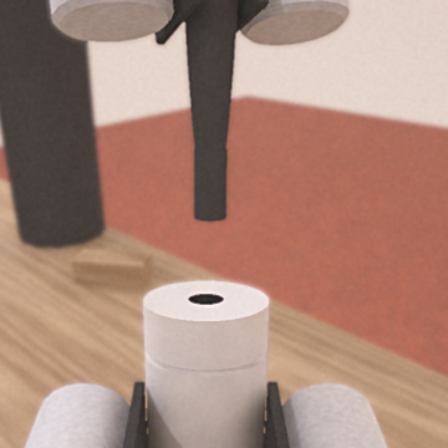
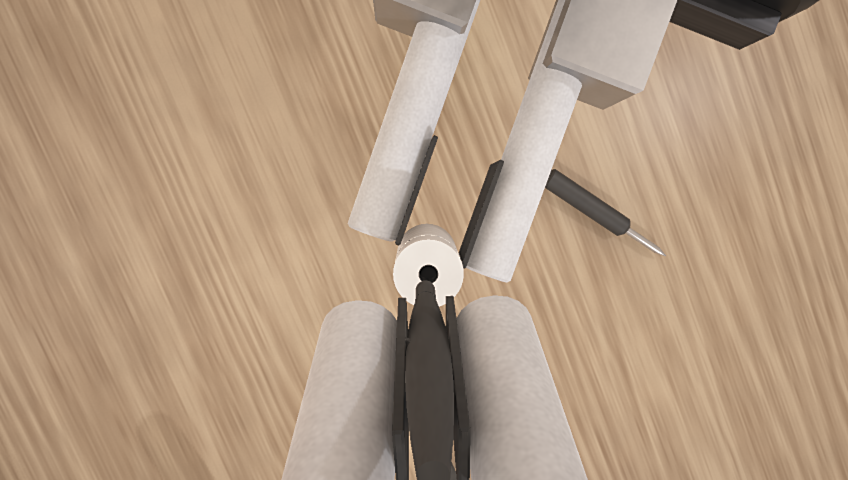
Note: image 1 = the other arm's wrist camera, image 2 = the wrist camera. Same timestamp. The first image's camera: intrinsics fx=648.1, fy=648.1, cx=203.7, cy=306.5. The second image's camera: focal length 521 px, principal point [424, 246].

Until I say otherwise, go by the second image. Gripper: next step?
Shift the gripped workpiece 0.08 cm right and 0.07 cm up in the image. Then push it straight in.

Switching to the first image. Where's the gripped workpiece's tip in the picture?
[210, 218]

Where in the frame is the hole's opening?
[206, 299]

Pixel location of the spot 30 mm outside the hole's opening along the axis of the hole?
[206, 26]

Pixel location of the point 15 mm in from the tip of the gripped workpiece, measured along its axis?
[210, 81]

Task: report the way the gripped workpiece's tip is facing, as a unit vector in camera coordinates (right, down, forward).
[0.00, 0.94, 0.33]

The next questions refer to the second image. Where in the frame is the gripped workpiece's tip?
[425, 289]

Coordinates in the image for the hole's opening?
[428, 274]

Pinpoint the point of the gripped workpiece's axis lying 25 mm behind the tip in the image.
[427, 335]

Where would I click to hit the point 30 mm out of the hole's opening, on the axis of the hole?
[431, 320]

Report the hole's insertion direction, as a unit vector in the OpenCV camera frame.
[-0.01, -0.19, 0.98]

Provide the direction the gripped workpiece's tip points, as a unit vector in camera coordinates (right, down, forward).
[-0.01, -0.19, 0.98]

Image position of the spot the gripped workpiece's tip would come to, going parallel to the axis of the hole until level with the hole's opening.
[424, 277]

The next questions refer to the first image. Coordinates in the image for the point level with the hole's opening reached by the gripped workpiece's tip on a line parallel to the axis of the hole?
[209, 296]
